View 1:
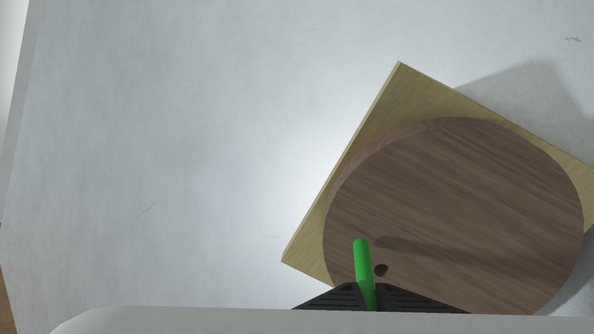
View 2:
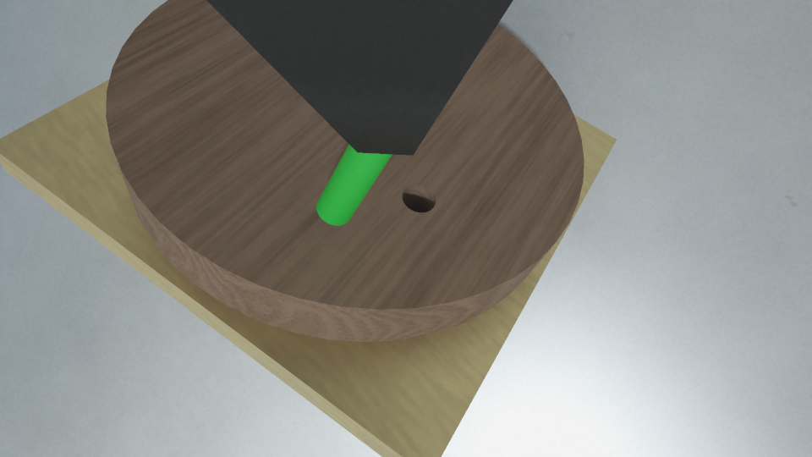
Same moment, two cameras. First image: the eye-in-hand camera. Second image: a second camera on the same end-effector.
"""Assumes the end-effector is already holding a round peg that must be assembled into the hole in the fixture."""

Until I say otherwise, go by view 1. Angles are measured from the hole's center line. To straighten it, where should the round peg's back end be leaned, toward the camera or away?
It should be leaned toward the camera.
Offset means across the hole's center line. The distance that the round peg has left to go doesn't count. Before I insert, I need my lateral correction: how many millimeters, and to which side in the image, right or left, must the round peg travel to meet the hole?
6.2 mm, right
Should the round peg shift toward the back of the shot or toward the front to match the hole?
Toward the back
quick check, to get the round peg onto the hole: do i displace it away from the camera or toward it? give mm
away from the camera, 14.6 mm
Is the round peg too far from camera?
No
